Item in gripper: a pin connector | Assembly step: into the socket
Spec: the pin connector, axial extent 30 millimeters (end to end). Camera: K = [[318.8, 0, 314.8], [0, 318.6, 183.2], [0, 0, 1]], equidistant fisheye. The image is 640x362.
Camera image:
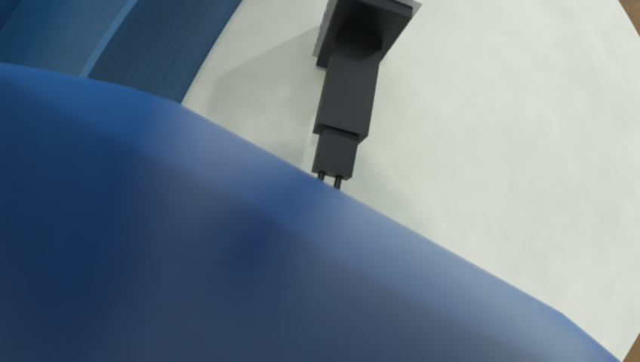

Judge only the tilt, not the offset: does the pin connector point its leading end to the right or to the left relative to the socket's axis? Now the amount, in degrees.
0.0 degrees

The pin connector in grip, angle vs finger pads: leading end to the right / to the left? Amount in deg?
Left, 15.3 degrees
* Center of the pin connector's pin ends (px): [330, 175]
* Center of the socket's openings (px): [331, 174]
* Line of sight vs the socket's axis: 77.5 degrees
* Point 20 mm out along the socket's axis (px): [316, 244]
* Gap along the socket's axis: 0.2 mm
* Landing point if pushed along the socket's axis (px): [330, 174]
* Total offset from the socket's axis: 0.2 mm
